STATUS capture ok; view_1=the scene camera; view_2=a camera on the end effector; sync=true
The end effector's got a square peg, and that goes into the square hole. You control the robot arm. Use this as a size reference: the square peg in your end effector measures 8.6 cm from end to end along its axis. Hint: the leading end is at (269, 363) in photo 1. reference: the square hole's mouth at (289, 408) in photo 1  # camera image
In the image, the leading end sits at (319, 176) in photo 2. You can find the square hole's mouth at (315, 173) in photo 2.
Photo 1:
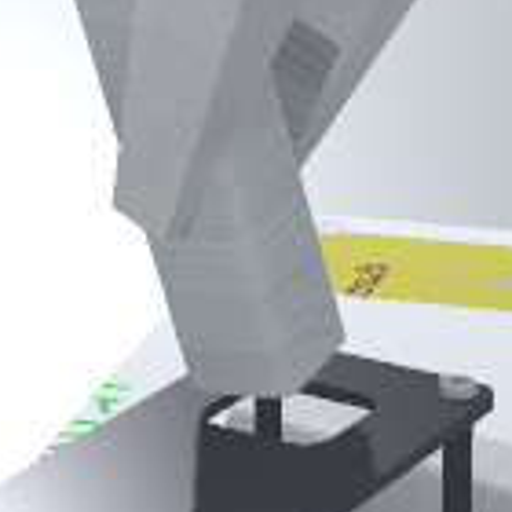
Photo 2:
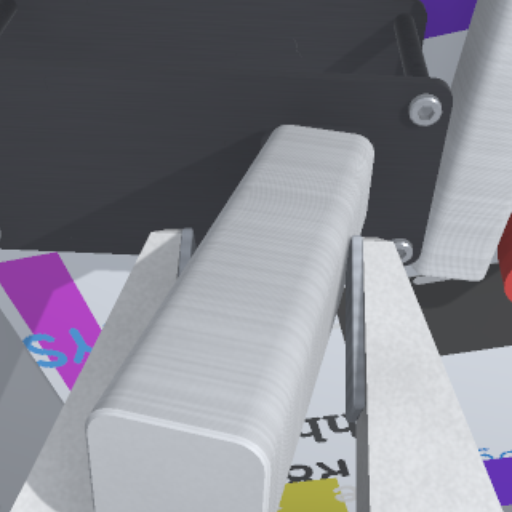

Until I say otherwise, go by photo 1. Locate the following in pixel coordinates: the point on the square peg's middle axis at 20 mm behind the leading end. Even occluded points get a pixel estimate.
(238, 257)

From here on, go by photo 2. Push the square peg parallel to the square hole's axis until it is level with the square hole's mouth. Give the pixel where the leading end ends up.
(318, 158)

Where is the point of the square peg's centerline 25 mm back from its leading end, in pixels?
(292, 234)

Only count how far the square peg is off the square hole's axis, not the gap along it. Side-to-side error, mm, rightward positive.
0.8 mm

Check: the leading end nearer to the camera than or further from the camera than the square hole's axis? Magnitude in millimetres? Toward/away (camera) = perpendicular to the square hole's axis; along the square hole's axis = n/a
3.9 mm nearer

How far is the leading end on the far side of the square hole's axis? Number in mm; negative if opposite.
-3.9

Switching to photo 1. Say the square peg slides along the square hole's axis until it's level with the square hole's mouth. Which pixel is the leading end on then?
(270, 402)

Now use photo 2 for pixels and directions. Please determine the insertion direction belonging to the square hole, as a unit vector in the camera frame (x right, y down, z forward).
[0.03, -0.65, 0.76]

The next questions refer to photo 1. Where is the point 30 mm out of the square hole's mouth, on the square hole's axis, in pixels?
(288, 235)

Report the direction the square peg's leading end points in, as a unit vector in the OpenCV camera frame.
[0.27, 0.92, 0.29]

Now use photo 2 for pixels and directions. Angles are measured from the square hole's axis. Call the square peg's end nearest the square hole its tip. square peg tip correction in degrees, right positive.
-12

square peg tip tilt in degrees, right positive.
12

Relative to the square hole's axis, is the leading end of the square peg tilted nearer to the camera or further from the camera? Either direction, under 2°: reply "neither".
Further

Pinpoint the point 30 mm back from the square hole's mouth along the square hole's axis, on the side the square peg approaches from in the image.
(317, 265)

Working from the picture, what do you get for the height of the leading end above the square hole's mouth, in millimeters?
6.9
